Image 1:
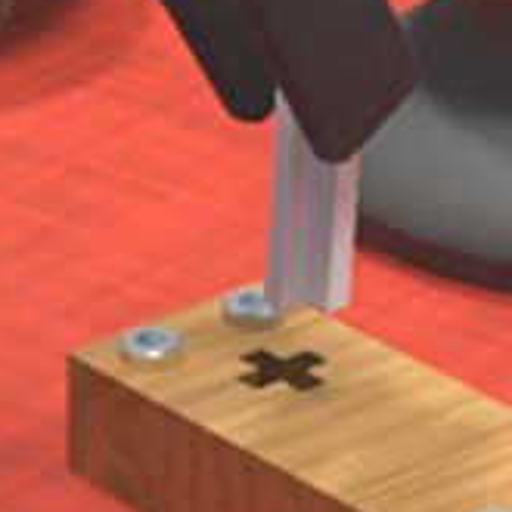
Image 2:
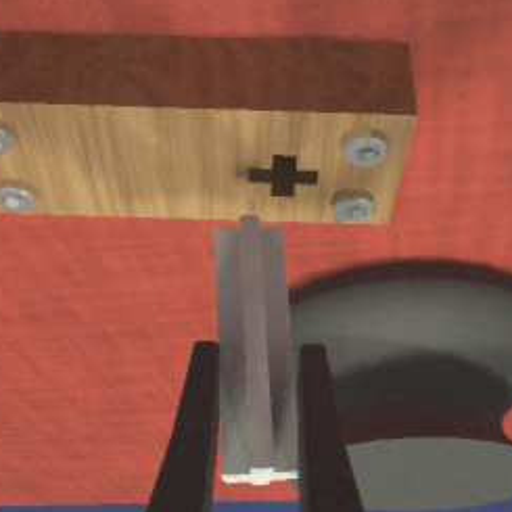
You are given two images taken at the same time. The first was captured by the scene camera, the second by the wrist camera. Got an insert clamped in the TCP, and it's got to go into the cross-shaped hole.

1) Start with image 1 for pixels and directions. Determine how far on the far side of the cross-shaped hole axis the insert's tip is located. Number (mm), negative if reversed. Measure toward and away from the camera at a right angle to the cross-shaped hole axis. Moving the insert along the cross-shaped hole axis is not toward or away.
-4.1
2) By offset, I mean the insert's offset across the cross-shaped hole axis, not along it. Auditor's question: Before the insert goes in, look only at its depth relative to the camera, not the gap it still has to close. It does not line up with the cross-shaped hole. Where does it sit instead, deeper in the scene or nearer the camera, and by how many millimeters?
Nearer the camera, 4.1 mm
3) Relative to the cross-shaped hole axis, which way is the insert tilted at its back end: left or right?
right
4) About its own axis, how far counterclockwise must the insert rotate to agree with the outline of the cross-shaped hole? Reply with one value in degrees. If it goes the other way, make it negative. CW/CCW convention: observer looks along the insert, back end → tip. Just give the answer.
0
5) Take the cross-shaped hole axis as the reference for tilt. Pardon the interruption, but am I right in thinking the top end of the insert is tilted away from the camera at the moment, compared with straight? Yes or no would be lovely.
Yes
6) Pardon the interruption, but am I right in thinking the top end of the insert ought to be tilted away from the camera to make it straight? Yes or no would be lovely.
No
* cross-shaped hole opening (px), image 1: x=282, y=369
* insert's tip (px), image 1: x=306, y=301
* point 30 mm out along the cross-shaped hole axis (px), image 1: x=290, y=73
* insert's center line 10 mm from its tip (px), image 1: x=313, y=196
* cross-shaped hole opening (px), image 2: x=283, y=176
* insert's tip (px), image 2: x=248, y=228
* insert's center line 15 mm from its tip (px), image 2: x=254, y=346
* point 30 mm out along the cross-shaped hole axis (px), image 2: x=281, y=396
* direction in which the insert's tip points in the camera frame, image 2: [-0.06, -0.88, 0.47]
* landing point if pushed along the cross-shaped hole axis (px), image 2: x=250, y=169
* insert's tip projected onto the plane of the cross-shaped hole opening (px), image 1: x=303, y=390
